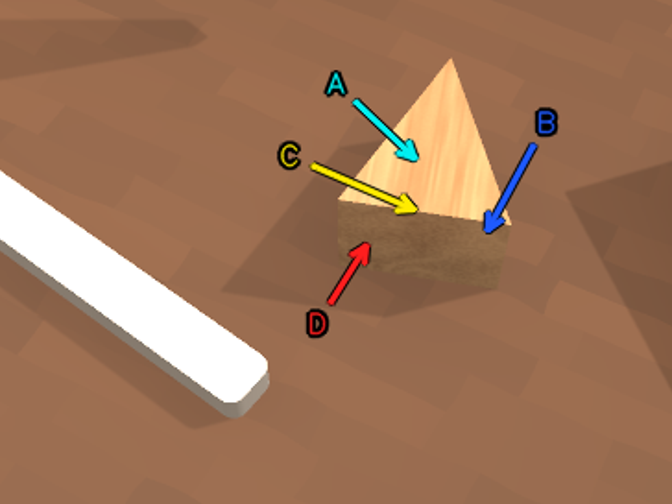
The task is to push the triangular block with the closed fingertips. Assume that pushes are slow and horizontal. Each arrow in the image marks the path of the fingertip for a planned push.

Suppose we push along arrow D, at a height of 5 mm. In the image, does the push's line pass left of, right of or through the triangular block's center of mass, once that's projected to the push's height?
Left of it

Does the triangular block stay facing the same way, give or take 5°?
No.
